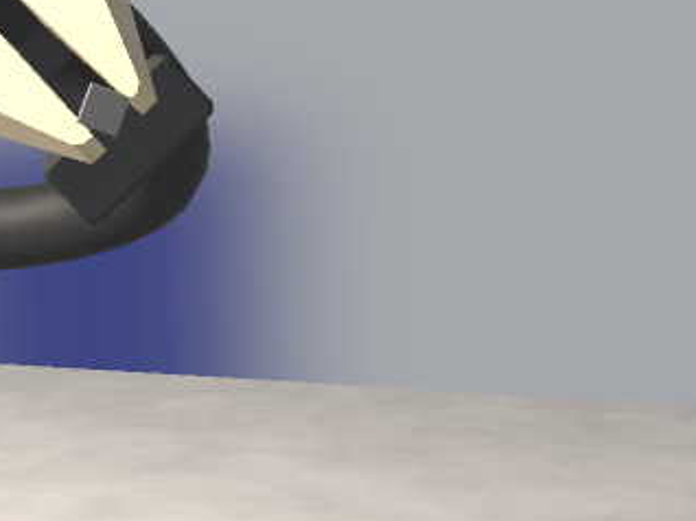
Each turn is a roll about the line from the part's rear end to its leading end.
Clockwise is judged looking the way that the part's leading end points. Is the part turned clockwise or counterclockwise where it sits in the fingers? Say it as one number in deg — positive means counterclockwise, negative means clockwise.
-25.8
